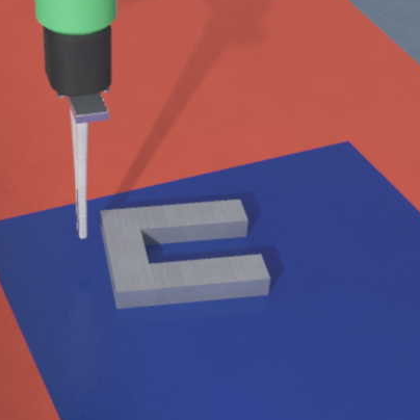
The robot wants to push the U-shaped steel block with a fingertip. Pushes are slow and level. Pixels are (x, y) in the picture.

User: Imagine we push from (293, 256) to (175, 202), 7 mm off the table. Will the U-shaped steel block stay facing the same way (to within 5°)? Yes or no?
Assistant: No
